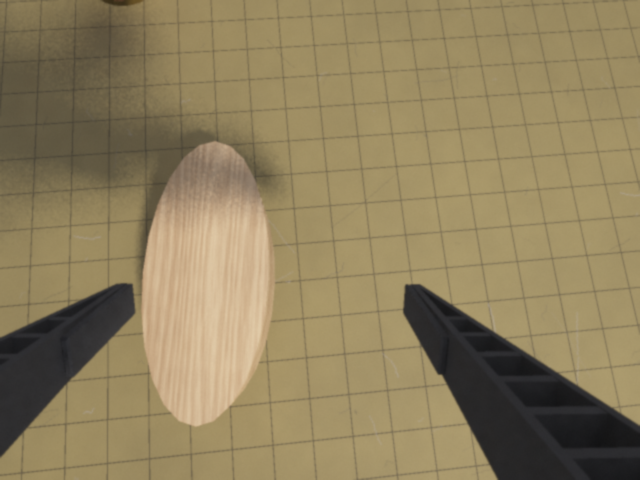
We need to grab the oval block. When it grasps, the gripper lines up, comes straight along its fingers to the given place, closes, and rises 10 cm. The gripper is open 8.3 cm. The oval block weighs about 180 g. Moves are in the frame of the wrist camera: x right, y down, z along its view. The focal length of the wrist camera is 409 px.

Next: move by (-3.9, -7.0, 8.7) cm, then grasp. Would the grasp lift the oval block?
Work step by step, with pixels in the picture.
Open fingertips: (136, 138) and (296, 141)
Their height above the table: 4.4 cm
Way in: clear.
The fingers overlap it by 0.3 cm from their tips.
They meet a corner or a slope.
That's too steep for friction to hold.
Answer: No.

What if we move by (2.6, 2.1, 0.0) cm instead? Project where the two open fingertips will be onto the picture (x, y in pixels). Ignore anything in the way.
(220, 365) and (486, 364)

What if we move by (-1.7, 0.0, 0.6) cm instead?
(89, 295) and (347, 295)
